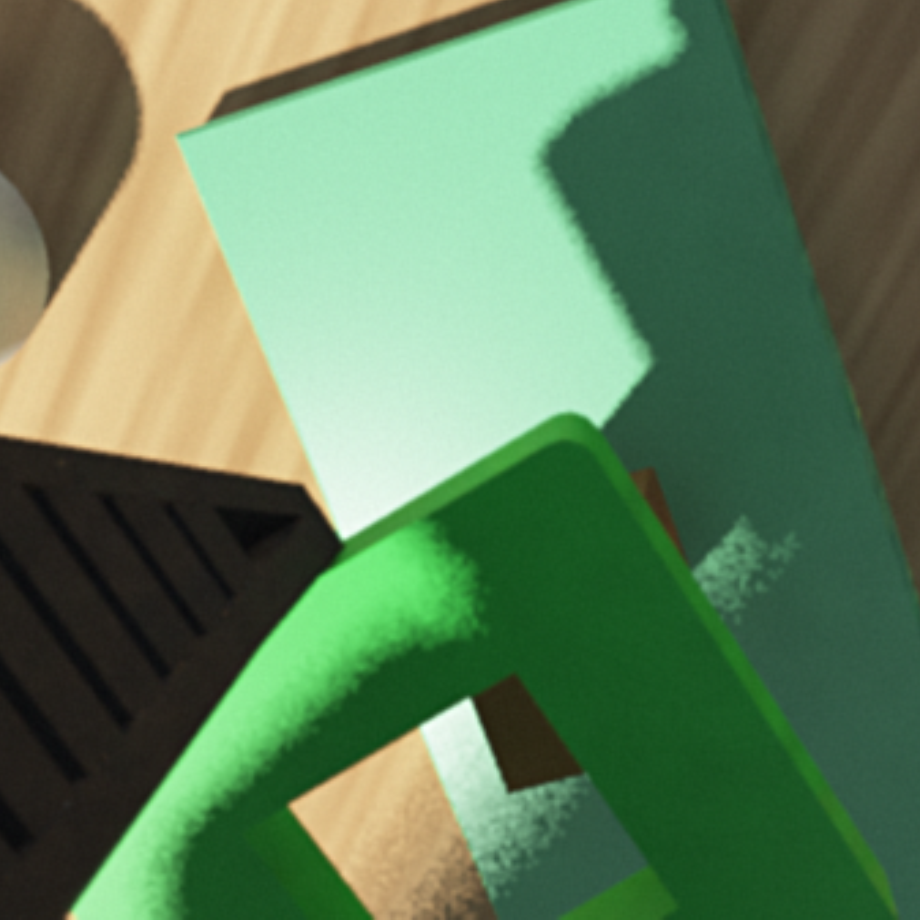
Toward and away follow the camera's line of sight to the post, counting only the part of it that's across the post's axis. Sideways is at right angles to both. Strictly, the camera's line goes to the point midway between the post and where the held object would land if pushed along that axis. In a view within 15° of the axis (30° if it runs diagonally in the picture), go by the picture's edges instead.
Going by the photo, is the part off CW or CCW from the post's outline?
It's off 12° CCW.
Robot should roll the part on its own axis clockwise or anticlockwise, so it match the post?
clockwise
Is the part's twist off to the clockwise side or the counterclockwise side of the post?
counterclockwise
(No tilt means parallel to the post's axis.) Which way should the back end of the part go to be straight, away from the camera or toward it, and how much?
Away from the camera, 4 degrees.
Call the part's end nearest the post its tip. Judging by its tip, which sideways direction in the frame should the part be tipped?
Right
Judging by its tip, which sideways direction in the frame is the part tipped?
Left
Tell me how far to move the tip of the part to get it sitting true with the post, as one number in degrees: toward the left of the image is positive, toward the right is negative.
-7°
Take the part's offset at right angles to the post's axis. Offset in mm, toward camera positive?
-2 mm
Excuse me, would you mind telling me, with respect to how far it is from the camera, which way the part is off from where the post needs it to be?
Too far from the camera
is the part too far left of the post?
yes
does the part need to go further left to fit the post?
no
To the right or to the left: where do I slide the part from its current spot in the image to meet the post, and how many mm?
To the right, 2 mm
